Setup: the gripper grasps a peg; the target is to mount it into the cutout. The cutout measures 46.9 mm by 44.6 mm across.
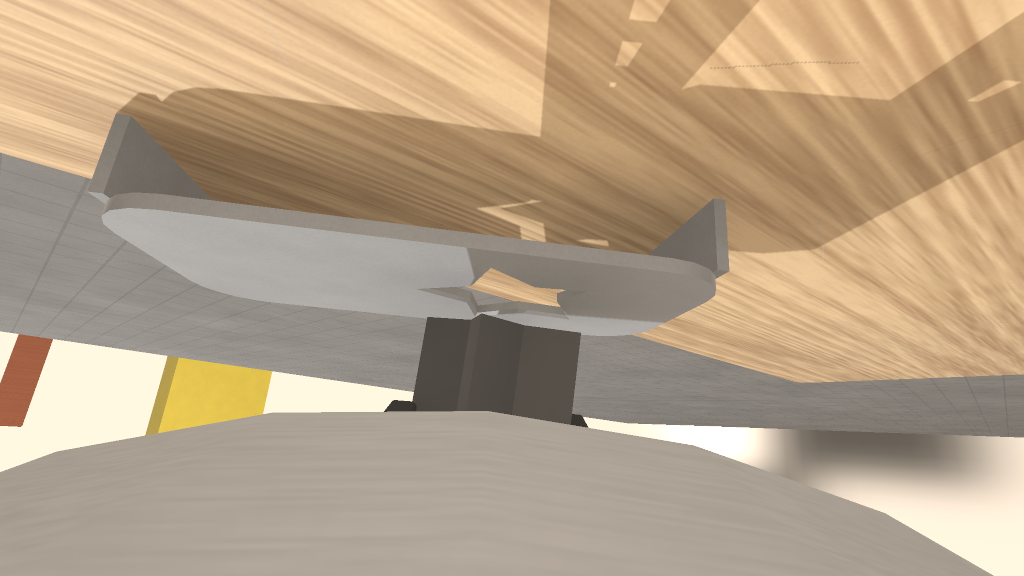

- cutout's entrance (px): (510, 299)
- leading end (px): (507, 328)
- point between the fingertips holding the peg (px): (485, 436)
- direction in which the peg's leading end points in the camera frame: [0.14, -0.97, 0.21]
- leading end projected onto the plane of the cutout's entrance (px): (510, 299)
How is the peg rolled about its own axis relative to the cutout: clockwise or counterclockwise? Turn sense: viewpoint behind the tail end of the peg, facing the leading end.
counterclockwise
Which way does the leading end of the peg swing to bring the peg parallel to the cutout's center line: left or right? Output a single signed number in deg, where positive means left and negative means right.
4
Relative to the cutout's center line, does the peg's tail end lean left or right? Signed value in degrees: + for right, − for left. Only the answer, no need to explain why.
-4
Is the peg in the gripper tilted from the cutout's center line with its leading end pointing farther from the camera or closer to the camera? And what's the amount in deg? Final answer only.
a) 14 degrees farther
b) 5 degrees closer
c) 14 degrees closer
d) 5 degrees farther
b
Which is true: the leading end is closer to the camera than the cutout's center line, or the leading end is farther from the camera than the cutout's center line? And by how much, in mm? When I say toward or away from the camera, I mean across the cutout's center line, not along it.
0 mm
